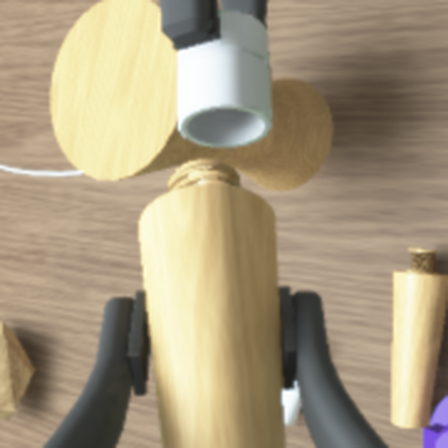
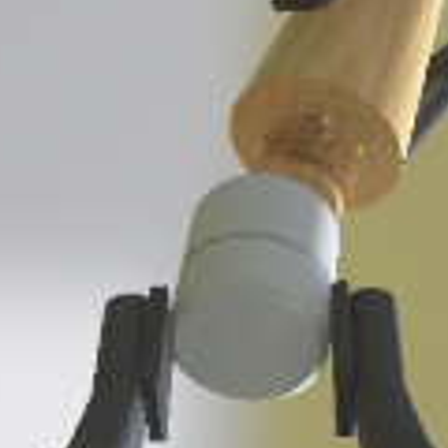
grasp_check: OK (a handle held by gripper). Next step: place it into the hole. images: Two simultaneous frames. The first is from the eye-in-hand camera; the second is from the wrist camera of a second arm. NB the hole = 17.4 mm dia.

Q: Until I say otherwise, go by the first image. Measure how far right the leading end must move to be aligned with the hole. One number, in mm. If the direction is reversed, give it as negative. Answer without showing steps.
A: 4.8
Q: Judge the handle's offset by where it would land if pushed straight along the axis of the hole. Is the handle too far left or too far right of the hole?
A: left
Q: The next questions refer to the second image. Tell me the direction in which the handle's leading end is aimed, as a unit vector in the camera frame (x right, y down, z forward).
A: [-0.29, 0.75, -0.60]
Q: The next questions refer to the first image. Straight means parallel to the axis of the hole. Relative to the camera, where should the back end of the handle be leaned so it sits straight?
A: Away from the camera
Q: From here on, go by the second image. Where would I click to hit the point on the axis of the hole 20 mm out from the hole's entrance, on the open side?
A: [277, 152]
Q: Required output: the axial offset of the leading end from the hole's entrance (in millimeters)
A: 13.1 mm
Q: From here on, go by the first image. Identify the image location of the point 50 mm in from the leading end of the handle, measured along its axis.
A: [220, 394]
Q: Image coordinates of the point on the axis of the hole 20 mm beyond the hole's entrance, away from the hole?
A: [227, 211]
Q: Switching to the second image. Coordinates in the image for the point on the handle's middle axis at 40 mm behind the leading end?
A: [360, 37]
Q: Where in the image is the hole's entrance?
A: [264, 232]
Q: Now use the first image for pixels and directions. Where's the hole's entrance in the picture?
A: [225, 127]
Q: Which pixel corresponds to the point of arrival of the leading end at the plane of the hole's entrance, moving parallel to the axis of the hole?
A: [203, 126]
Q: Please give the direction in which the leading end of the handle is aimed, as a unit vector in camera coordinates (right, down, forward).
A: [-0.10, -0.84, 0.54]
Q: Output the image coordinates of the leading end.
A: [204, 181]
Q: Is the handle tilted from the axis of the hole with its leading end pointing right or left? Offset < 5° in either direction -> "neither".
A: neither
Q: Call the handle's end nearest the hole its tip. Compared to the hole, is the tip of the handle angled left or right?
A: Left.
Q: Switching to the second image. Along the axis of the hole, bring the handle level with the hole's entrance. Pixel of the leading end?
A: [285, 255]
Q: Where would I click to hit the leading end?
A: [292, 200]
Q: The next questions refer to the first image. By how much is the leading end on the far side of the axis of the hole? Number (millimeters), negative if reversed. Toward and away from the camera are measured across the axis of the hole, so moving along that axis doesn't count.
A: -0.7
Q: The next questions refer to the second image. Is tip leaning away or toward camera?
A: away
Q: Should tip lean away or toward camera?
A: toward
